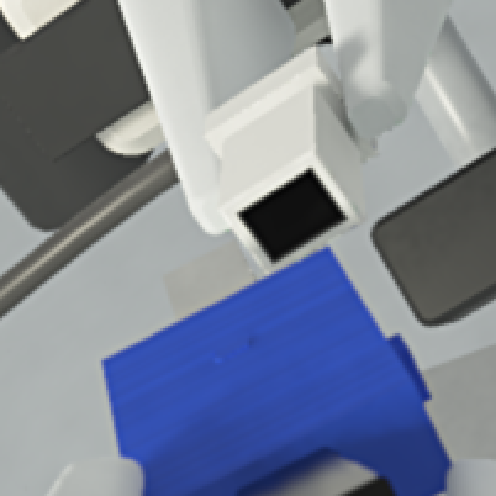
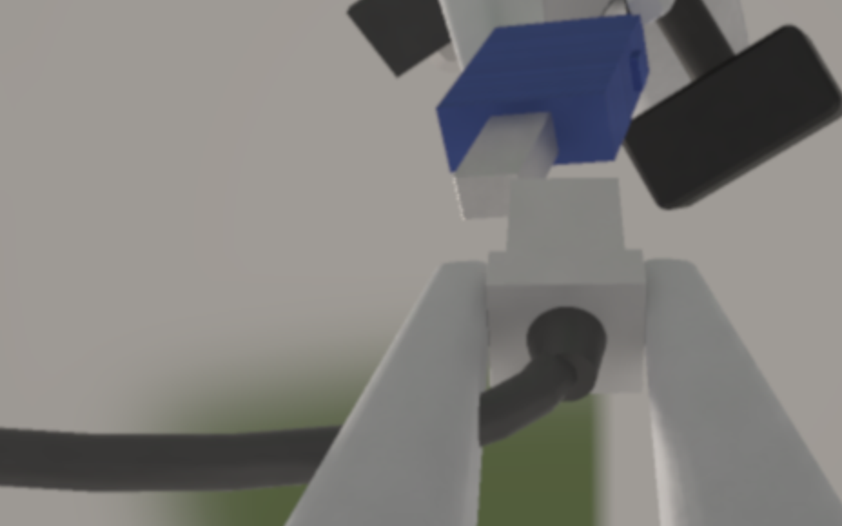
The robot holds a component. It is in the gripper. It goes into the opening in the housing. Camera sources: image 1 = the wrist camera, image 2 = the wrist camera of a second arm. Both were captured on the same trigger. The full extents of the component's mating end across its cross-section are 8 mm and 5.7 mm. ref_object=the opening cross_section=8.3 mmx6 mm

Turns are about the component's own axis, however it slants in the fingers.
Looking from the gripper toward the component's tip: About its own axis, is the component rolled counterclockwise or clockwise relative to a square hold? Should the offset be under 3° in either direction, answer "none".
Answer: counterclockwise
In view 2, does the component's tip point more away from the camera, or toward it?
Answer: toward
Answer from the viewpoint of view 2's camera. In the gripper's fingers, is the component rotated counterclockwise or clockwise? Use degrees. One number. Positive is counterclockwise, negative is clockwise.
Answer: -25
